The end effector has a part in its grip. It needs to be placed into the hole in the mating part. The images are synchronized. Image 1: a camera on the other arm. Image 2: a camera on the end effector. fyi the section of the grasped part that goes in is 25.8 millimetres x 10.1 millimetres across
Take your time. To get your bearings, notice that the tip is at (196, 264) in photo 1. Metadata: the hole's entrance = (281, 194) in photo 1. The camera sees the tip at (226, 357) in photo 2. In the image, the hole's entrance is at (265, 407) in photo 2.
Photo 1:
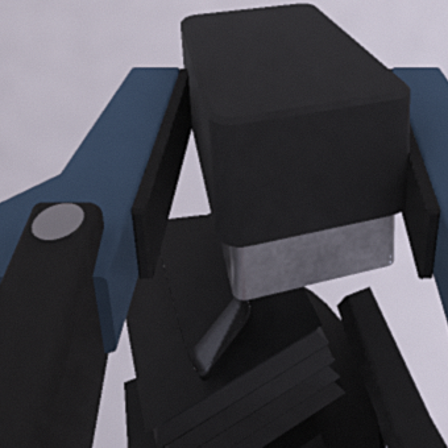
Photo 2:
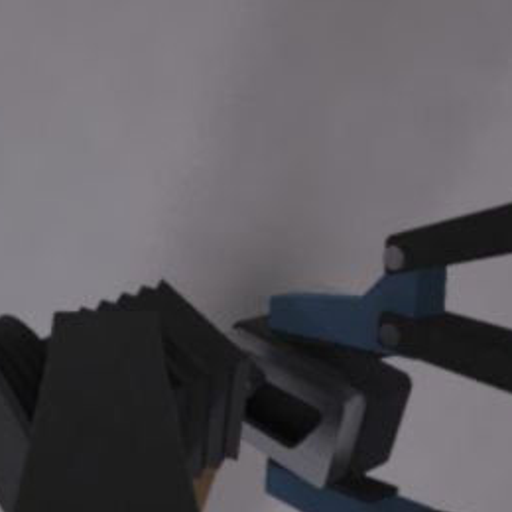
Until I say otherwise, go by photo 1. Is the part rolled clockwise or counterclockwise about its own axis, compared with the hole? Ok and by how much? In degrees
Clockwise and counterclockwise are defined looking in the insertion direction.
Clockwise, 7°
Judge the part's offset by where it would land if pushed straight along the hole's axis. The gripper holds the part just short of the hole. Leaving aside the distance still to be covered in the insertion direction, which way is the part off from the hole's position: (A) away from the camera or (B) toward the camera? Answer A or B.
A
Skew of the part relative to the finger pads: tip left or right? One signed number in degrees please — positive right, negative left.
-5
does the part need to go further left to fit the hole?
no
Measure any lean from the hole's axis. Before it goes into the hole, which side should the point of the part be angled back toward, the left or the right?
It should be angled back toward the right.
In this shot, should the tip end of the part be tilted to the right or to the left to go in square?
It should be tilted to the right.
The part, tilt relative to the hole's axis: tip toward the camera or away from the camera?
Toward
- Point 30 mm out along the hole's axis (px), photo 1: (287, 355)
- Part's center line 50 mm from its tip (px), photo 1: (271, 421)
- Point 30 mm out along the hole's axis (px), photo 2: (170, 442)
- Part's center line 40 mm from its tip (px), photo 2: (55, 427)
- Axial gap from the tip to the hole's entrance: 12.4 mm
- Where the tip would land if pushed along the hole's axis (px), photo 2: (264, 346)
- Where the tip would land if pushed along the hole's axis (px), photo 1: (190, 195)
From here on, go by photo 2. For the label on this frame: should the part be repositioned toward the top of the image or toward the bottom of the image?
Bottom
